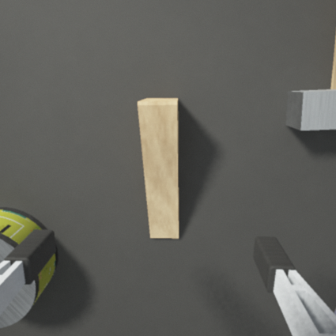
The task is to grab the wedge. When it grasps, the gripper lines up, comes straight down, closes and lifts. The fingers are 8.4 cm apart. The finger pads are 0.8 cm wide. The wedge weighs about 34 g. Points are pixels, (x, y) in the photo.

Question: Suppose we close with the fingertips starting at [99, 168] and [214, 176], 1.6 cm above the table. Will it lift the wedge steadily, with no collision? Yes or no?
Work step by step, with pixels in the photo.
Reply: Way in: clear.
The fingers overlap it by 0.8 cm from their tips.
Width at the pads: 2.2 cm
Once gripped, the pads press on it head-on.
Weight: about 34 g
Center of mass: [161, 156], 1.2 cm horizontally from the middle of where it's gripped
The pads can hold that.
Answer: Yes
